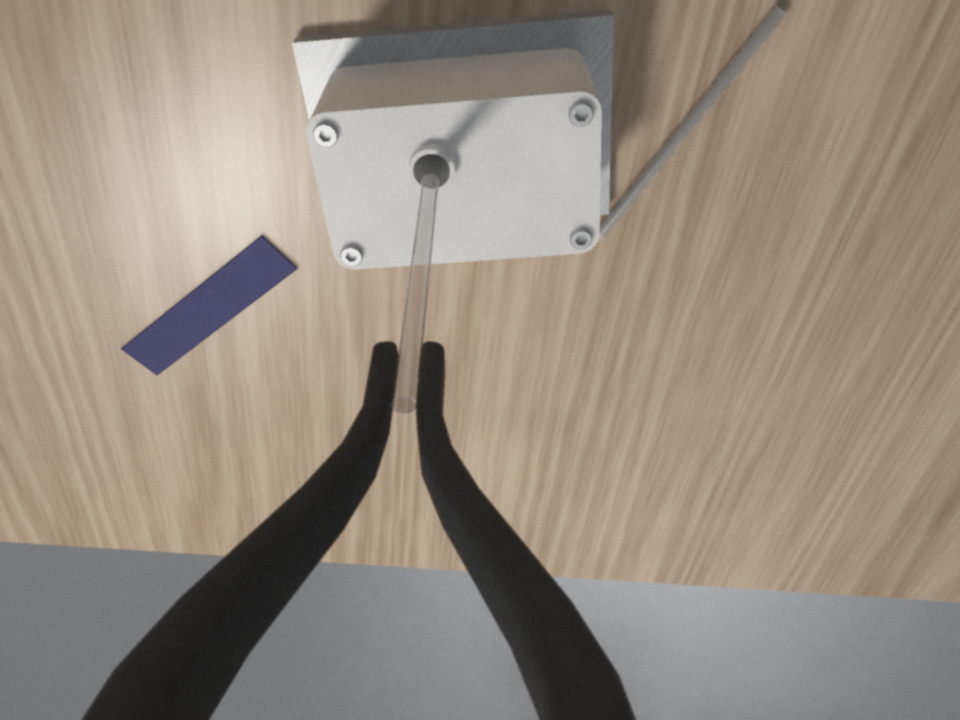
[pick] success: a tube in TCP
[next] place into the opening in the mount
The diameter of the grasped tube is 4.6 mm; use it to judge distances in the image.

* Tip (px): (430, 181)
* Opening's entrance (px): (431, 171)
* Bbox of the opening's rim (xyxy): [412, 153, 450, 188]
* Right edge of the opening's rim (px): (450, 174)
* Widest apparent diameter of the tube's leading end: 17 px
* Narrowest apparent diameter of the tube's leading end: 16 px
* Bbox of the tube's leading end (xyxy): [421, 173, 439, 189]
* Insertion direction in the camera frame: [0.00, -0.62, 0.79]
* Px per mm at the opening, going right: 3.7
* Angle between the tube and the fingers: 0.0°
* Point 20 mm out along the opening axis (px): (427, 205)
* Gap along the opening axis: 0.006 m
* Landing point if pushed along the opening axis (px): (431, 171)
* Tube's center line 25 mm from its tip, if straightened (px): (425, 227)
